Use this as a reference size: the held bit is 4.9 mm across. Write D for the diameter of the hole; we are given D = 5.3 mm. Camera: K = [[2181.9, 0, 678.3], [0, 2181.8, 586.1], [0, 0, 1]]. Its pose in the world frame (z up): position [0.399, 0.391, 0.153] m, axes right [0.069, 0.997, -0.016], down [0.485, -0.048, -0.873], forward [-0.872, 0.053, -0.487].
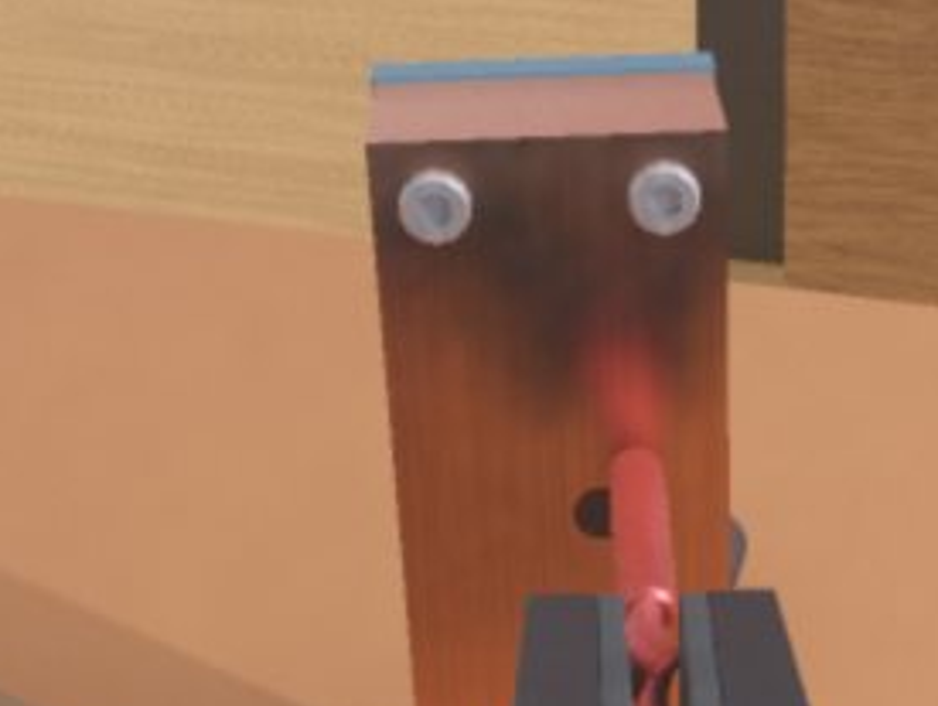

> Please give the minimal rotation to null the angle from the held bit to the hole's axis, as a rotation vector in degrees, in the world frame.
[0, -3, 1]
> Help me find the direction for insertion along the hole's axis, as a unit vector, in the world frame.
[-1.00, 0.00, 0.00]
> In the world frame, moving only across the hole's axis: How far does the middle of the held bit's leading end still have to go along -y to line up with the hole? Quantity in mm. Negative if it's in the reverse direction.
3
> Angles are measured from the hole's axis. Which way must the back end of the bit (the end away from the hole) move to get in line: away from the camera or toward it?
Toward it
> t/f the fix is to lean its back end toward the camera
true
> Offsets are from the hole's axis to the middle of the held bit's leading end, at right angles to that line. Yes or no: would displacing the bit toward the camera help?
No
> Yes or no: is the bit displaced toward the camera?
Yes
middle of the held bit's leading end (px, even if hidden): (636, 469)
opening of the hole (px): (601, 513)
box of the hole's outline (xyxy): [572, 487, 629, 538]
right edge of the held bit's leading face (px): (657, 467)
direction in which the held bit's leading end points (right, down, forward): [-0.06, -0.53, 0.85]
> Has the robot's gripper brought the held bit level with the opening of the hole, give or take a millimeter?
yes
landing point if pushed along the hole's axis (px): (636, 467)
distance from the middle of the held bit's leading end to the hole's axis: 6 mm
